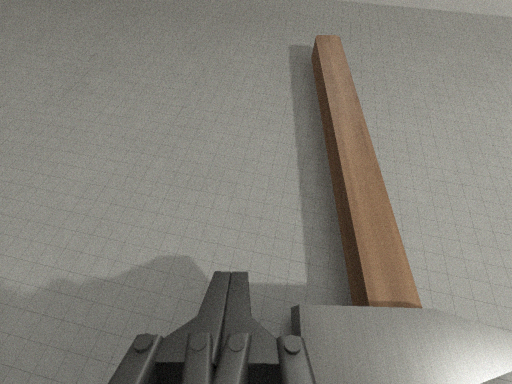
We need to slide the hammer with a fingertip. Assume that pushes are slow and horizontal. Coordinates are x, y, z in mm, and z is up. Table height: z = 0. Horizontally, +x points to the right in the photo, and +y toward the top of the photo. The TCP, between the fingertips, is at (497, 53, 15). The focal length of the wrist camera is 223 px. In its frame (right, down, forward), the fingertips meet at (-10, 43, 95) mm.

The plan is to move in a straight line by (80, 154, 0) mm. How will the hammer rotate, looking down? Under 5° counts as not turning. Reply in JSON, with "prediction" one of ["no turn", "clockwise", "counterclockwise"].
{"prediction": "clockwise"}
